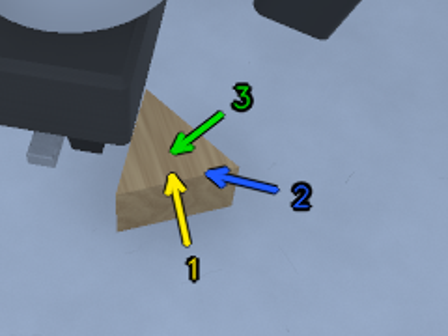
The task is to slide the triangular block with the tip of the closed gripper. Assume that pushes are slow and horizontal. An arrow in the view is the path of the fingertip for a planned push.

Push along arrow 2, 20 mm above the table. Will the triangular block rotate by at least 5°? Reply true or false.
false
